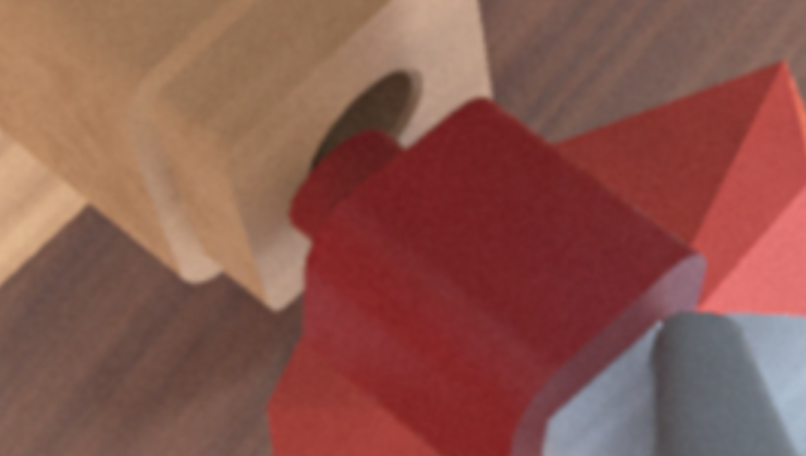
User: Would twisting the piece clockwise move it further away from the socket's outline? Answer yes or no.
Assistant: Yes
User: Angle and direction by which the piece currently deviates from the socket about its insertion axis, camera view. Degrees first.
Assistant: 9° clockwise
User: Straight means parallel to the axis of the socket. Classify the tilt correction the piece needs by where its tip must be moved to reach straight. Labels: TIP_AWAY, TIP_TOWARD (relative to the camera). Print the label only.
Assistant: TIP_AWAY
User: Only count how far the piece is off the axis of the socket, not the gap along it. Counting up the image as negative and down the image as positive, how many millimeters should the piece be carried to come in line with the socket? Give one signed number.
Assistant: -3.2 mm
